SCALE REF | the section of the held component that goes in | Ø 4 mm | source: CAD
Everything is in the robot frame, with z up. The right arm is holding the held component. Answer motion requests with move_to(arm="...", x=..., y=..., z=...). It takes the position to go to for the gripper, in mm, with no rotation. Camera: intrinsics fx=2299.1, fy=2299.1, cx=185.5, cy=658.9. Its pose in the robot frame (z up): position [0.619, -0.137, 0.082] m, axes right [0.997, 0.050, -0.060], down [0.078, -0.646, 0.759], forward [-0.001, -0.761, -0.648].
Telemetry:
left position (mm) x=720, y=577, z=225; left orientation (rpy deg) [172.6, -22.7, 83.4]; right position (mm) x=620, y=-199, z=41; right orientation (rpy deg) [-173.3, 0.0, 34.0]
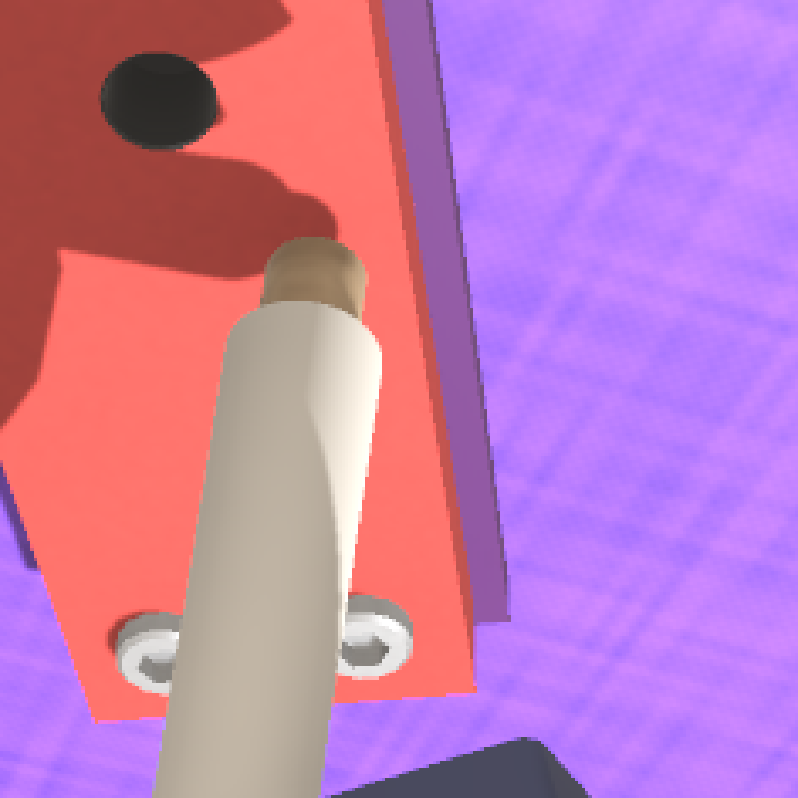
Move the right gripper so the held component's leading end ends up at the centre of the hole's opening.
move_to(arm="right", x=613, y=-193, z=39)
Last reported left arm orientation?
[172.6, -22.7, 83.4]
